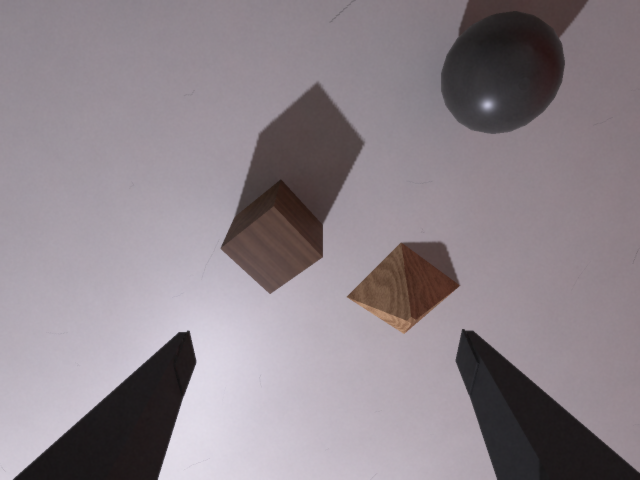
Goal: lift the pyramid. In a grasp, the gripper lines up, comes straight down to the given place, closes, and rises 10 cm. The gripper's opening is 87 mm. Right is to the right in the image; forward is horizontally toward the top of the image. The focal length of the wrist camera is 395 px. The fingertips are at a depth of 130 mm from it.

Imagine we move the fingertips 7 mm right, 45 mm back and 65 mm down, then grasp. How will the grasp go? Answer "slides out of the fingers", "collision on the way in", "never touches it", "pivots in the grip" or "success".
collision on the way in

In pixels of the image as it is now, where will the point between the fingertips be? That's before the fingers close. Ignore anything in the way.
(338, 320)

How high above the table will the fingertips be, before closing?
13 mm

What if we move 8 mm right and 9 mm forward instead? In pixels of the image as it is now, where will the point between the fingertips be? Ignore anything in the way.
(352, 325)

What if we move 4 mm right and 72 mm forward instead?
(345, 121)

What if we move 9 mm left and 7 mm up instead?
(296, 362)

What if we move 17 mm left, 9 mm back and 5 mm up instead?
(273, 378)

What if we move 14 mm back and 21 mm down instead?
(324, 332)

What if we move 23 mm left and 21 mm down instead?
(263, 305)

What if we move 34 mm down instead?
(324, 284)
